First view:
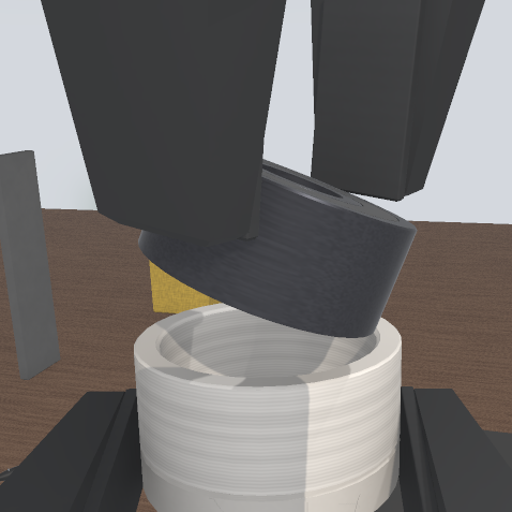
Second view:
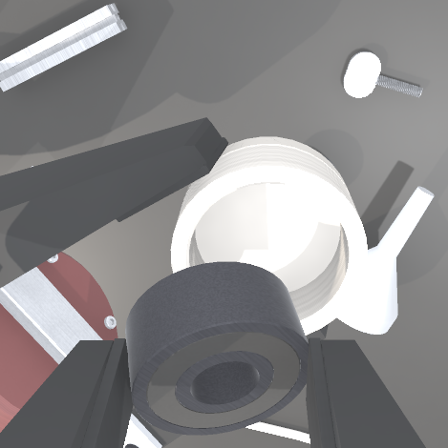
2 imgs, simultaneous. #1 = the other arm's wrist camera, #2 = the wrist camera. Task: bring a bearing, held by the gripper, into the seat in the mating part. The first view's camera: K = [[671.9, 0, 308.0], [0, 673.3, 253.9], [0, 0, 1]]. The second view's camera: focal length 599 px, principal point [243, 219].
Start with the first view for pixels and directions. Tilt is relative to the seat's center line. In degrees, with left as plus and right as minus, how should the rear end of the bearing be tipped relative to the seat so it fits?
+22°

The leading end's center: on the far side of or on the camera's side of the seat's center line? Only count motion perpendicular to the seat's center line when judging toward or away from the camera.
camera's side

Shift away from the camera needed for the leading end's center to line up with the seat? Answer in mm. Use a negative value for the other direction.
16

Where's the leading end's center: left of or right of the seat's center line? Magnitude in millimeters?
left, 1 mm

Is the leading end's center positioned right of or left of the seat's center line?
left
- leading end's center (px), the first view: [259, 280]
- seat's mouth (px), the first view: [268, 334]
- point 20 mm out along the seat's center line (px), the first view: [266, 225]
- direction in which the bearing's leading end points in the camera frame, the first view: [-0.36, 0.92, 0.16]
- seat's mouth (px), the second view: [268, 260]
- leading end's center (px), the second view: [210, 323]
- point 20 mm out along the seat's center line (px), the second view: [271, 302]
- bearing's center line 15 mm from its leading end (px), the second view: [223, 377]
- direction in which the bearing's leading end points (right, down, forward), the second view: [-0.22, -0.63, 0.74]
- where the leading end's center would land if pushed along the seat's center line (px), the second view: [214, 291]
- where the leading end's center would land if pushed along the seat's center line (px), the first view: [262, 367]
